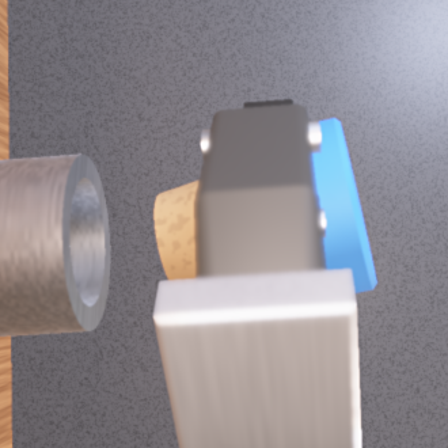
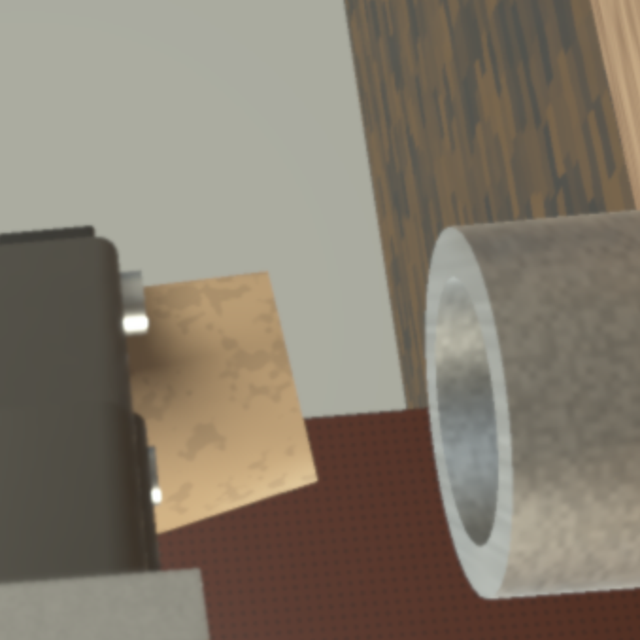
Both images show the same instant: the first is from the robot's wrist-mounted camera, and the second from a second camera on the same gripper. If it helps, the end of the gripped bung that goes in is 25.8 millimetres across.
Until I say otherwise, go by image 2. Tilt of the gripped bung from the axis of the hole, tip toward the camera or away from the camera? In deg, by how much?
Toward, 6°

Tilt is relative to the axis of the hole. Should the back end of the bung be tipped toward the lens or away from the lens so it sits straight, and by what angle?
Toward the lens, 6°
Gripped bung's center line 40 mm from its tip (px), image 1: [355, 202]
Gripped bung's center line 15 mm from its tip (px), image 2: [146, 408]

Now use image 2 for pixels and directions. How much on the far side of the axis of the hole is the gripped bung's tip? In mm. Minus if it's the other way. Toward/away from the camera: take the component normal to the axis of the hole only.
0.5
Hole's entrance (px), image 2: [464, 411]
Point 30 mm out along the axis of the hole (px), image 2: [161, 436]
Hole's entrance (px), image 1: [88, 241]
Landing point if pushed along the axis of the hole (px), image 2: [458, 361]
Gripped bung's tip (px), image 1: [171, 242]
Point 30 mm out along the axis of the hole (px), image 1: [231, 231]
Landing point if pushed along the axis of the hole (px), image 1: [95, 247]
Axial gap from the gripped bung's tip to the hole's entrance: 16.4 mm

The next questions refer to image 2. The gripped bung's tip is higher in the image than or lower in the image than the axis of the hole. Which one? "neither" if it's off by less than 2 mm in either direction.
Higher

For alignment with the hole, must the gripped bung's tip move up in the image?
No

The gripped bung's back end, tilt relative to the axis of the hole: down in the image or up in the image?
Down

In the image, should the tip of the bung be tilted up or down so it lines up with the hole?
down
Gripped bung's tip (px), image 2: [292, 375]

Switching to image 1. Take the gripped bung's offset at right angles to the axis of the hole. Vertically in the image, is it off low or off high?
Low
